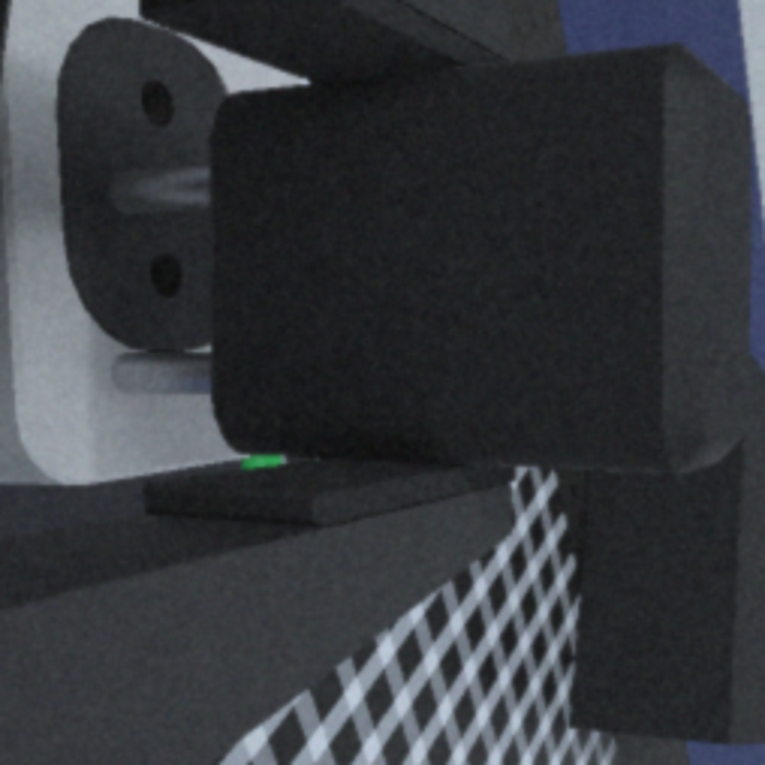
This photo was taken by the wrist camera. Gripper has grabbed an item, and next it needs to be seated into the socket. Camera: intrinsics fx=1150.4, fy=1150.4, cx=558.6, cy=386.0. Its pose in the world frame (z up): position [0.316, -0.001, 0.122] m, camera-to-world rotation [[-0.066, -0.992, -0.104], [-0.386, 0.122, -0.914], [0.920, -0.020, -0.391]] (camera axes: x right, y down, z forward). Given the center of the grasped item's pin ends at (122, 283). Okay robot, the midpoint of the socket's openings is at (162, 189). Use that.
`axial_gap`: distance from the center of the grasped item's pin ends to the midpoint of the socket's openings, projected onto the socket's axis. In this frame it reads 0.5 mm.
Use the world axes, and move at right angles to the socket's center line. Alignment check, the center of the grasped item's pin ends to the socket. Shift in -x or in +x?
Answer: +x
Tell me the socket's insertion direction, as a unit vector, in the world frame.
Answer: [0.00, 0.00, -1.00]
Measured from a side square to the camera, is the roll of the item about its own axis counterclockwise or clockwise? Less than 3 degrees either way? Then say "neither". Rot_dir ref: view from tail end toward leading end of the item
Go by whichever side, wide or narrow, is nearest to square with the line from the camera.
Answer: clockwise
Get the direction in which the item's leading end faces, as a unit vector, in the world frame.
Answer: [0.03, -0.01, -1.00]
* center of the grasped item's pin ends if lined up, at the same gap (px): (165, 189)
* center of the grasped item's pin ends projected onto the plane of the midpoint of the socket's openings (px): (118, 283)
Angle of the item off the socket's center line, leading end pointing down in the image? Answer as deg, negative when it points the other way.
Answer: -1.7
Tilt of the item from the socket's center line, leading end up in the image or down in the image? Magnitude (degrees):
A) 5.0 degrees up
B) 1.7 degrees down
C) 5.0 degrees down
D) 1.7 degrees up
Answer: D
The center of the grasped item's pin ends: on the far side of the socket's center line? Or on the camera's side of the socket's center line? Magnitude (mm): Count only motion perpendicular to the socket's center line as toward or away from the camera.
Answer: 8.7 mm to the camera's side
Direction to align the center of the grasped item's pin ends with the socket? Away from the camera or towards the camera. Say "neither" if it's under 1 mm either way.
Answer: away
